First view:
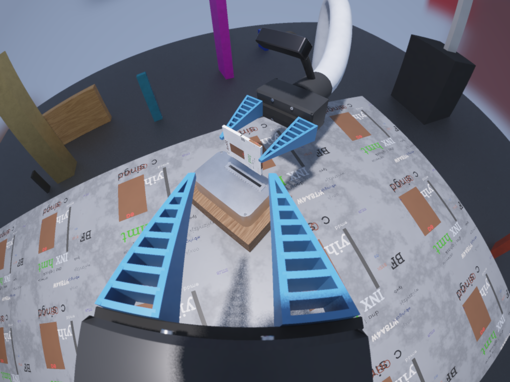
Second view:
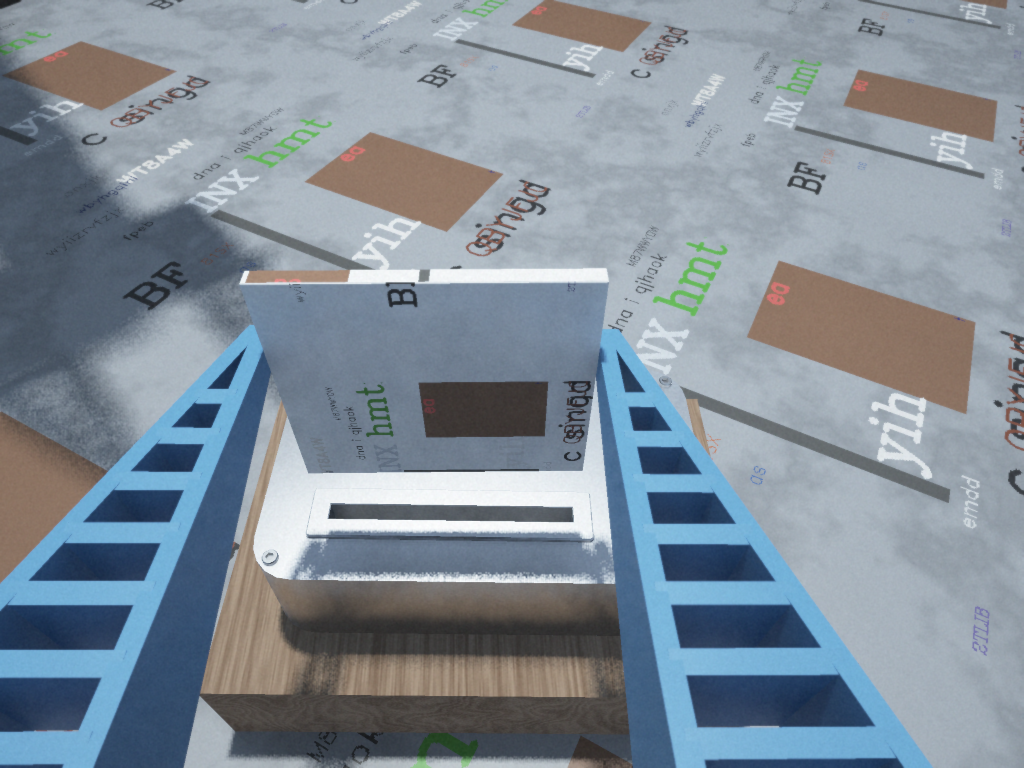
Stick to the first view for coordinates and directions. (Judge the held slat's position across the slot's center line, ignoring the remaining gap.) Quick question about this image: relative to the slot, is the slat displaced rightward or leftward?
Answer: It's displaced rightward.
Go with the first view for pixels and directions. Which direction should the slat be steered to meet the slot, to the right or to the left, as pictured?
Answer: It should be steered to the left.
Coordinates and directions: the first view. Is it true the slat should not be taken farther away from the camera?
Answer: Yes
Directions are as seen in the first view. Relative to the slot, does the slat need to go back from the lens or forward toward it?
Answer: Forward toward the lens, 1.5 mm.
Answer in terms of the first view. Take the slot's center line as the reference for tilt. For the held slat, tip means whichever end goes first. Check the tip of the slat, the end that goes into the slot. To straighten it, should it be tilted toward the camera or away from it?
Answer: Toward the camera
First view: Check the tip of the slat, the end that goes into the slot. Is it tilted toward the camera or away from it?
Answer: Away from it
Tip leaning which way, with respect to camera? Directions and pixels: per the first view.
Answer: Away from the camera.
